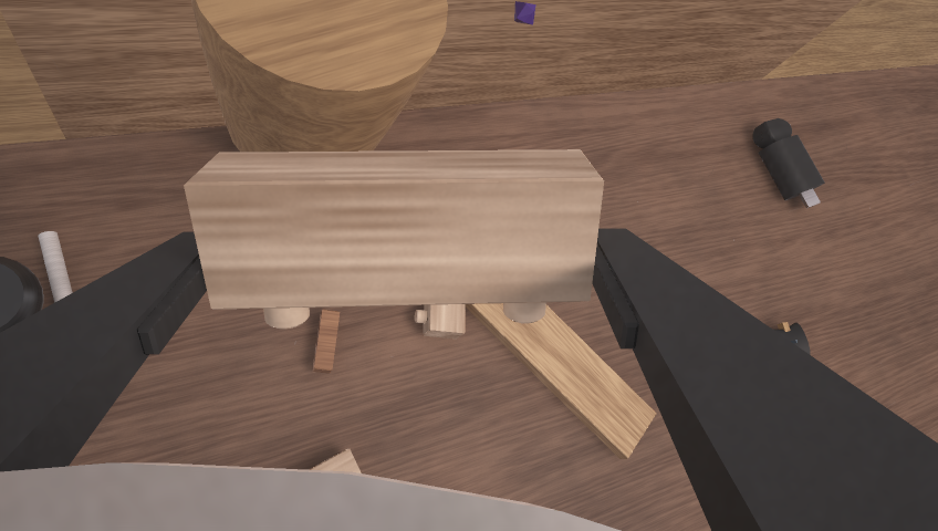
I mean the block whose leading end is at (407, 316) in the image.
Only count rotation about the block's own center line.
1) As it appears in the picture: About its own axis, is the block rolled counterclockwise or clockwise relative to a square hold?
Counterclockwise
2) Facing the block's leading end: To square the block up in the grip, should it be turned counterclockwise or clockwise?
Counterclockwise
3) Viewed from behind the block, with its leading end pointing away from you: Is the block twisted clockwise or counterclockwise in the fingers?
Counterclockwise
